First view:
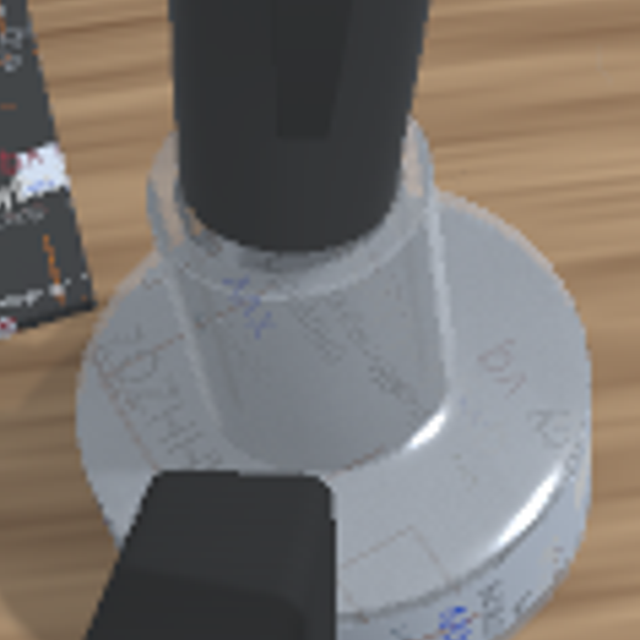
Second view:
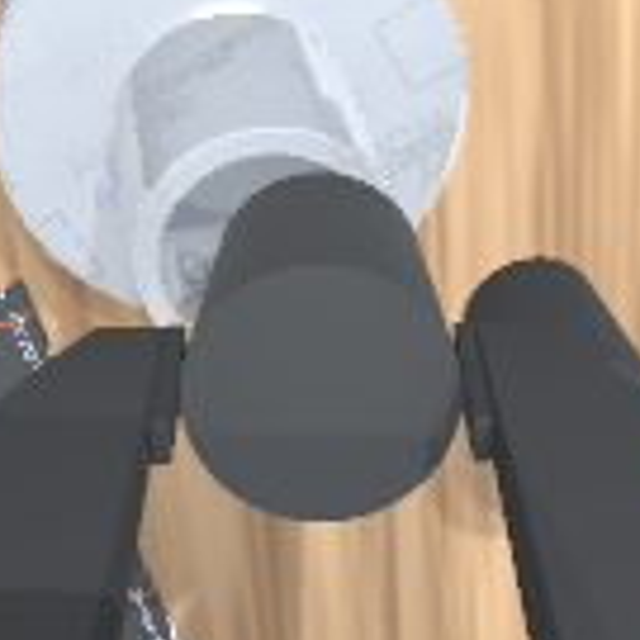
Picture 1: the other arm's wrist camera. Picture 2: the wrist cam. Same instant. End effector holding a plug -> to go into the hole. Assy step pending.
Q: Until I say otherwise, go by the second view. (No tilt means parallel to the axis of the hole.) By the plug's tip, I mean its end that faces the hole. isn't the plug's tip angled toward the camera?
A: no
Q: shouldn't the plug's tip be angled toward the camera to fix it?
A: yes
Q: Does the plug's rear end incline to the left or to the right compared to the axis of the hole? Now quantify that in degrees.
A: left, 5.9°
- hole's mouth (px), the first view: [288, 178]
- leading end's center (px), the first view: [287, 176]
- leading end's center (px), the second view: [319, 270]
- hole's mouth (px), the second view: [268, 254]
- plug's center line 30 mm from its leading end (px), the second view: [320, 376]
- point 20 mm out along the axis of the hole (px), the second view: [292, 345]
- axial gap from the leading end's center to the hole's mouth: 6 mm
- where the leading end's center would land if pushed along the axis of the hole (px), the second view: [310, 244]
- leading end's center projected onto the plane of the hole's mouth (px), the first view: [295, 213]
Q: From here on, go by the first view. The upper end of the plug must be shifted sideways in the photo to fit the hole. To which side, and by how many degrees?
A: Left, 11.1°
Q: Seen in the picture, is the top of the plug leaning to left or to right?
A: right
